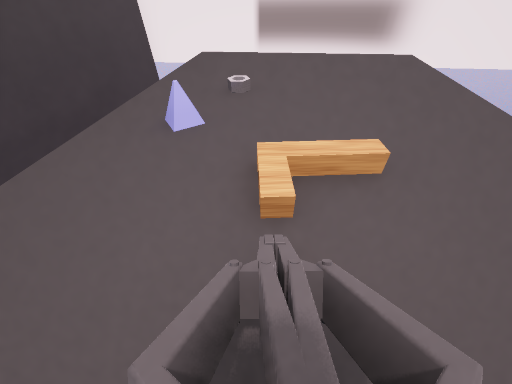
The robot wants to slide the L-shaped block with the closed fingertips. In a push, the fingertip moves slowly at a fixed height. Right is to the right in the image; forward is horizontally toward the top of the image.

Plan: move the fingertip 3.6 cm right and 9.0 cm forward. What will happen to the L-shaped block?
It slides along with almost no turn.

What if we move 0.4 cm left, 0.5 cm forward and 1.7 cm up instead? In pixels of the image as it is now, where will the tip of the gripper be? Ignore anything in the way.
(267, 231)

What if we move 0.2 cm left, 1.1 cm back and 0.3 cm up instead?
(271, 264)
